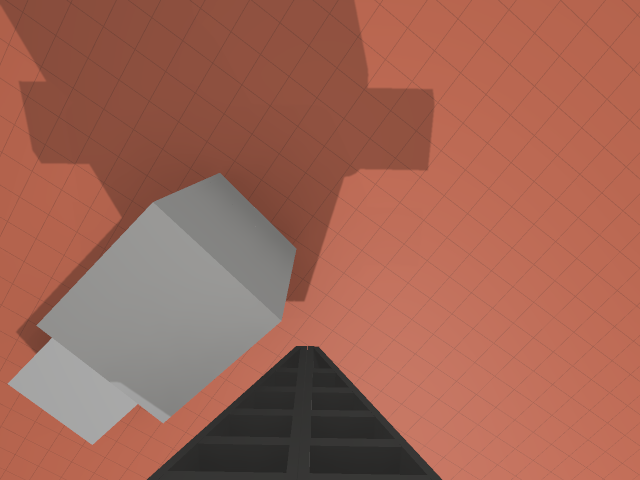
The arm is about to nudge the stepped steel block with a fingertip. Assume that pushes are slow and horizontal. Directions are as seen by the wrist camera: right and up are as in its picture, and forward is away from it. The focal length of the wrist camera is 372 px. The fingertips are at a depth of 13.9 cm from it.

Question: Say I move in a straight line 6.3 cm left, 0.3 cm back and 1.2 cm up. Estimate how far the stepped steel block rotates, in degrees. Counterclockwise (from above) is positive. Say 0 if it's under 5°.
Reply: -34

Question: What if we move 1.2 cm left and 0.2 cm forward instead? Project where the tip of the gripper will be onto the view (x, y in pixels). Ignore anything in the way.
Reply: (275, 356)

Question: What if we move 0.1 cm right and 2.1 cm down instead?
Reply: (309, 415)

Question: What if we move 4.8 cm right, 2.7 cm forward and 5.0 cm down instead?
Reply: (416, 450)

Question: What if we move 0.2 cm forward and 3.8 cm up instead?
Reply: (307, 255)
